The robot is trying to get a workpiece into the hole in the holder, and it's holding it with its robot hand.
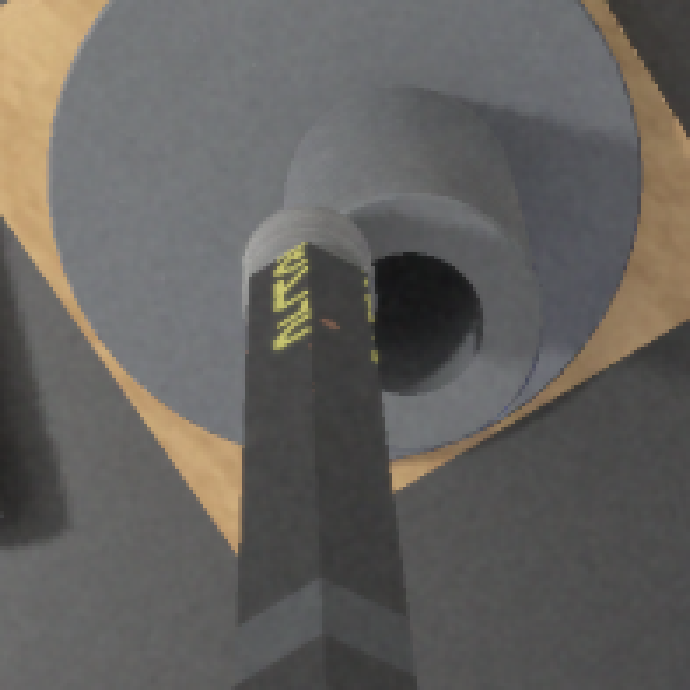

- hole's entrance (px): (409, 324)
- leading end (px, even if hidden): (307, 262)
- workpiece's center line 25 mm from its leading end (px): (311, 365)
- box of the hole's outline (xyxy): [334, 252, 483, 395]
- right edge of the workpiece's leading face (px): (358, 261)
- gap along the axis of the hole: 2.8 mm
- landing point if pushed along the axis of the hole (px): (307, 252)
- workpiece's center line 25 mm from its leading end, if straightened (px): (301, 365)
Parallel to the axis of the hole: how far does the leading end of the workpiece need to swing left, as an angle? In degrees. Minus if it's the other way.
-2
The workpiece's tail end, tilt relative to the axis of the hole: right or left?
right
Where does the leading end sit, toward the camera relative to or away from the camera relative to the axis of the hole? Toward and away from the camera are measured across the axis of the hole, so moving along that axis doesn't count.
toward
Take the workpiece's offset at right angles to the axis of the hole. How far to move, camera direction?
6.4 mm away from the camera.
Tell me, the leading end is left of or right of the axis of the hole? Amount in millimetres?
8.4 mm left
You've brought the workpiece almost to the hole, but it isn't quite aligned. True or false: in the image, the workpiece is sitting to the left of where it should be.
True
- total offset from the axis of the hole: 10.6 mm
